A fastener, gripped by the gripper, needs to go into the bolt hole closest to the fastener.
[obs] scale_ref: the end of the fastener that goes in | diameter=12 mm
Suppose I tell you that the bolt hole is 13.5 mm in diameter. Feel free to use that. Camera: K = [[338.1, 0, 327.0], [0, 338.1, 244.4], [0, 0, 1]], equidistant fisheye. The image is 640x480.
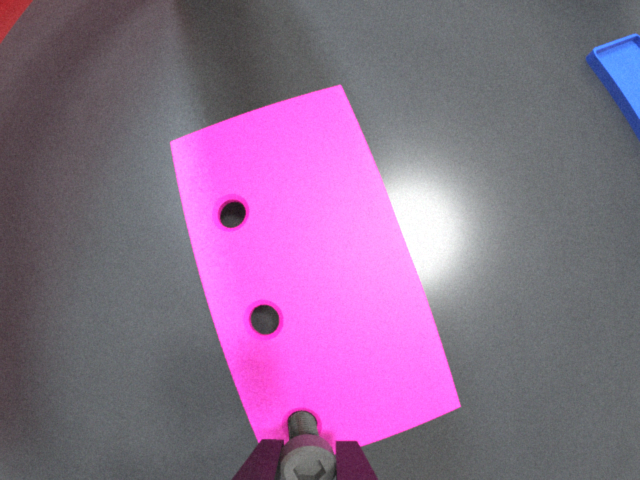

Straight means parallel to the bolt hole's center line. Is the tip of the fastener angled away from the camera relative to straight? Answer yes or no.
no

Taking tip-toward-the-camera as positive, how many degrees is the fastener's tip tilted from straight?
3 degrees

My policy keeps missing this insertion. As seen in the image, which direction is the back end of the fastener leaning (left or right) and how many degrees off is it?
Right, 8 degrees

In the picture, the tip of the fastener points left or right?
left

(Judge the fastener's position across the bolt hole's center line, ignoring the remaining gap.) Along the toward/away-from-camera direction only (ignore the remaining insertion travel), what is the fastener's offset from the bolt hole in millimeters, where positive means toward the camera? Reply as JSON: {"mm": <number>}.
{"mm": 2}

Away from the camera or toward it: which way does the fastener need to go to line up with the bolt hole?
away

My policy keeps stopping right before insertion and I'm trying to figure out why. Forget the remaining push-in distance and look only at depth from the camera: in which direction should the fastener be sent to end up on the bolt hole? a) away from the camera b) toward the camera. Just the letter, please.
a
